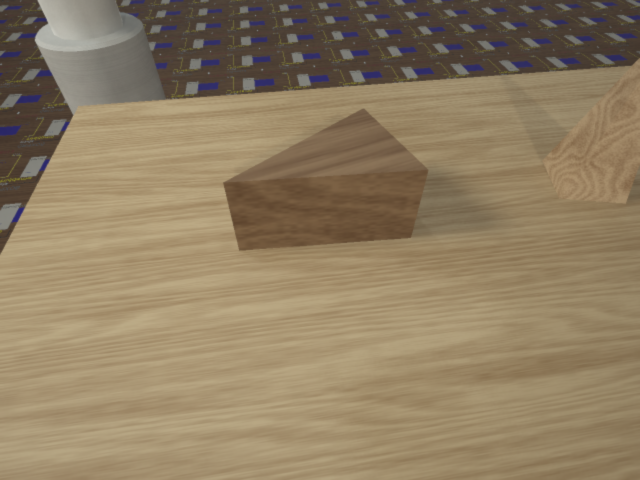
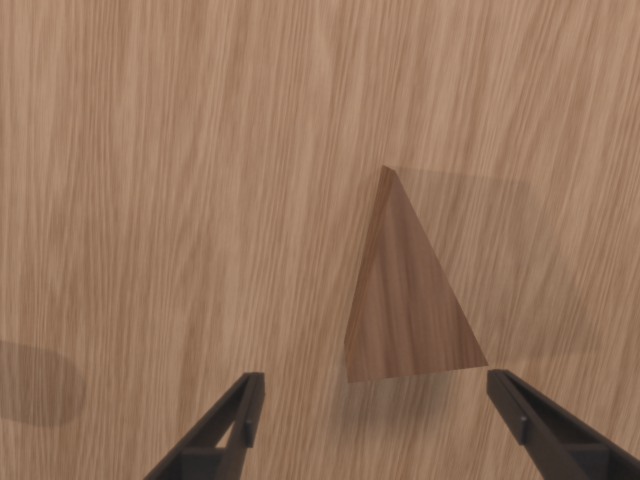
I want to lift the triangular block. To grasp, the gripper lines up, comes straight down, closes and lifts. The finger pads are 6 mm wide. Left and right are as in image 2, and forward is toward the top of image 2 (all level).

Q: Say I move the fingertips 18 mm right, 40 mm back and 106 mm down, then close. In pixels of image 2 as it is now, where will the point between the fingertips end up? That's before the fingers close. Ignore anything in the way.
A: (390, 352)

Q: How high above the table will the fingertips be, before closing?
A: 26 mm

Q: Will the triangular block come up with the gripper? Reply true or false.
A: false
